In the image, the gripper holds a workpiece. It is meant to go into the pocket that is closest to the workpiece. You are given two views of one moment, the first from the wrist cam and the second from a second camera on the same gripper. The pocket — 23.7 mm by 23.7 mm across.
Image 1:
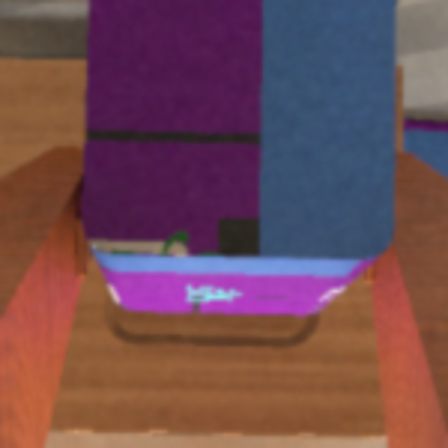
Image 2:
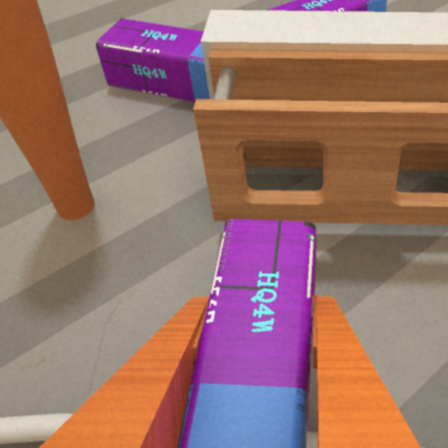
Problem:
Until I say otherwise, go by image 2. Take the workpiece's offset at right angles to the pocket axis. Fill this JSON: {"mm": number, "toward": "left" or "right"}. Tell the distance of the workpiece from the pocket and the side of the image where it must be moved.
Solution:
{"mm": 1.1, "toward": "right"}

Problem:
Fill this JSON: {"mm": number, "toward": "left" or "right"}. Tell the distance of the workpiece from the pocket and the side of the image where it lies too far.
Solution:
{"mm": 1.1, "toward": "left"}
